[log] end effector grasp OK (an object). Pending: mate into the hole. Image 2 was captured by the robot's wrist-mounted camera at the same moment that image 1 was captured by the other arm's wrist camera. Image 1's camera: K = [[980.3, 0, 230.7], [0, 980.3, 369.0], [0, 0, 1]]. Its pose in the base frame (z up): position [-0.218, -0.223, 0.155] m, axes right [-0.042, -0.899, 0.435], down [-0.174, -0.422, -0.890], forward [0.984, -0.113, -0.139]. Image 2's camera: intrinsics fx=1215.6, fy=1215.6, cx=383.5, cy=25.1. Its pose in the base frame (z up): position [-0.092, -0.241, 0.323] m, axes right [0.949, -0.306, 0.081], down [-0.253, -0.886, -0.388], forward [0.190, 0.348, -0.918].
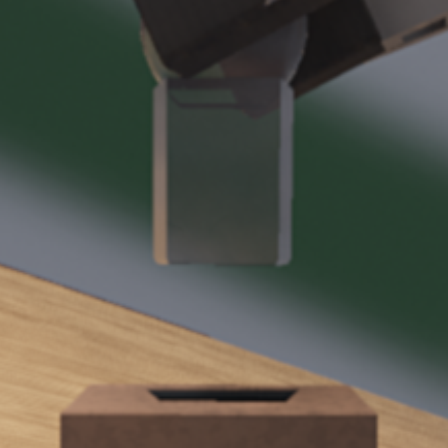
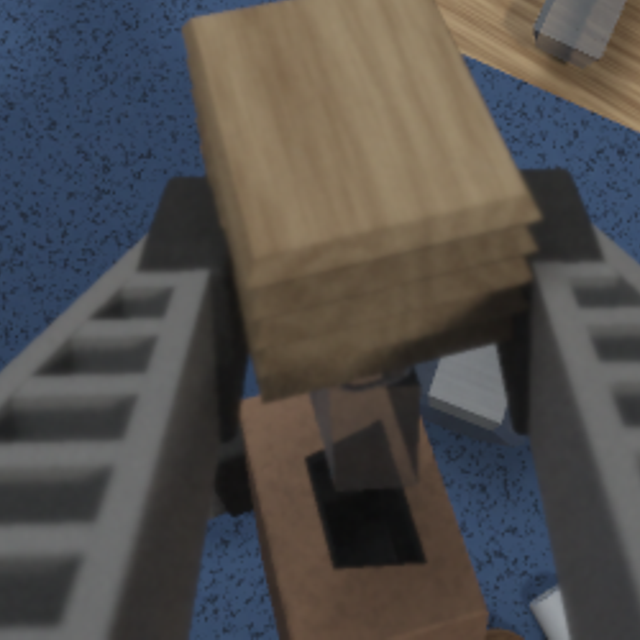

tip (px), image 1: [222, 264]
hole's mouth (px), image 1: [222, 395]
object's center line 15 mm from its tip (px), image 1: [222, 157]
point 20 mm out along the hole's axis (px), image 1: [223, 256]
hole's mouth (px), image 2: [361, 499]
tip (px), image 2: [358, 431]
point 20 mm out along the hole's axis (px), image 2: [358, 428]
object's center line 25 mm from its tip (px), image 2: [354, 326]
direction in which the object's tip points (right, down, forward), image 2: [0.01, 0.74, 0.67]
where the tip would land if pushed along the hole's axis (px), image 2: [361, 498]
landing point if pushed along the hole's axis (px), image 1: [221, 395]
